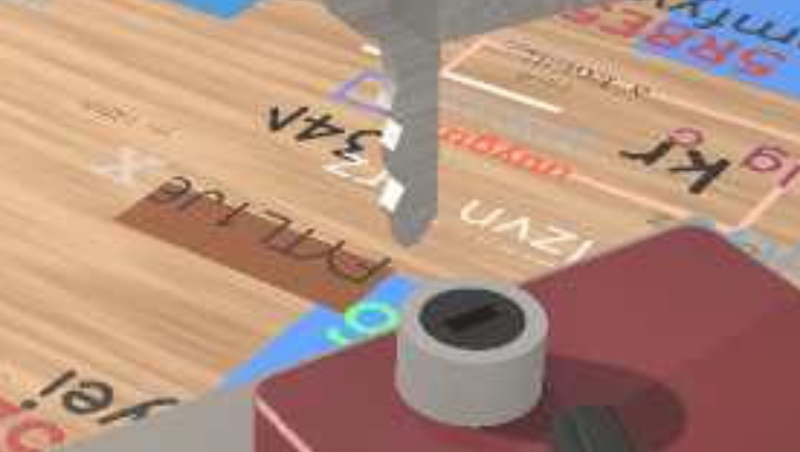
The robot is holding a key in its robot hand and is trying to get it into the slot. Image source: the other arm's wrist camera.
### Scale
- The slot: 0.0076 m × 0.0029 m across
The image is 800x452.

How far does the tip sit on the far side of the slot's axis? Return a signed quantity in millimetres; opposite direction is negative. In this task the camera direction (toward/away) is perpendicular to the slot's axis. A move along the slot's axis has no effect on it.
-6.2
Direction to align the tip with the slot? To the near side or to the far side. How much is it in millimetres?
6.2 mm to the far side
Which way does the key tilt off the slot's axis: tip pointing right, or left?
Right
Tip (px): (405, 239)
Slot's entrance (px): (472, 318)
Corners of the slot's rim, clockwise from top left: (440, 321), (490, 303), (504, 315), (454, 333)
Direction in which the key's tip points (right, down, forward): [0.05, 0.82, 0.58]
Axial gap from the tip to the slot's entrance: 15.3 mm
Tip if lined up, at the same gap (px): (479, 215)
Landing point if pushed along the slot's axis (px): (400, 344)
